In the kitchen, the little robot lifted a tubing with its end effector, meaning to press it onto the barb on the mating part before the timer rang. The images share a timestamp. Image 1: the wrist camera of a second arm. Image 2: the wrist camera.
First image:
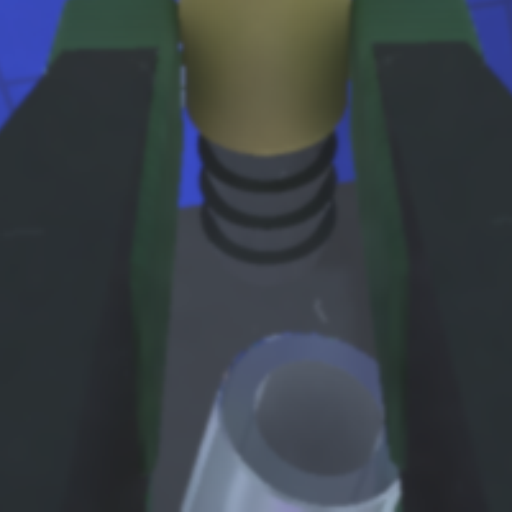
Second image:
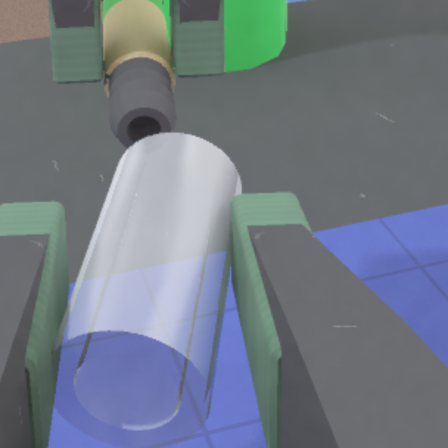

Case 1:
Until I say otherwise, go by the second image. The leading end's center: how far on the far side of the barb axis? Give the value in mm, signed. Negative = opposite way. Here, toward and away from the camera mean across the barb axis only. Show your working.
The second image: leading end at (178, 184), barb at (144, 130)
The first image: leading end at (318, 416), barb at (269, 244)
Let g be the gap along the axis, d the offset away from the second image's camera, and s the offset to the right in the second image
s ≈ 3.6 mm
In the second image it looks 6.9 mm out along the axis: 0.52 g + 0.85 d - 0.02 s = 6.9
In the first image it looks 12.4 mm out along the axis: 0.68 g - 0.73 d + 0.05 s = 12.4
Solving: g = 16.2 mm, d = -1.7 mm
Answer: -1.7

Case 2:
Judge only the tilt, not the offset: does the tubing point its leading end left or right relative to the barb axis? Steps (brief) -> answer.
Leading end at (178, 184)
30 mm back along its center line: (130, 376)
If it were straight, that would be at (205, 374)
The difference has a component of 75.1 px left
At about 10.92 px/mm, that's 75.1 / 10.92 = 6.9 mm
Its tail end leans asin(6.9 / 30) = 13° that way, so its leading end points right
Answer: Right

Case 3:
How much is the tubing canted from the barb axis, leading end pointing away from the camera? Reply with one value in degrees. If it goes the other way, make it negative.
0

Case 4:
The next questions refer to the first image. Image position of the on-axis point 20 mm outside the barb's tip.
(272, 428)

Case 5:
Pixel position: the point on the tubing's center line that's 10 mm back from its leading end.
(288, 496)

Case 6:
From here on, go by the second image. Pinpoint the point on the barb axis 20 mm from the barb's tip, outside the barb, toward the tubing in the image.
(152, 219)

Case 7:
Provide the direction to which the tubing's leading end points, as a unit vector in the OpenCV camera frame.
[0.17, -0.50, 0.85]

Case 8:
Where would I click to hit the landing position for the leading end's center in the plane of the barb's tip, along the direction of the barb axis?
(168, 117)

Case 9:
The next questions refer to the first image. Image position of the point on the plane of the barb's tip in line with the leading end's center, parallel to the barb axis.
(319, 264)
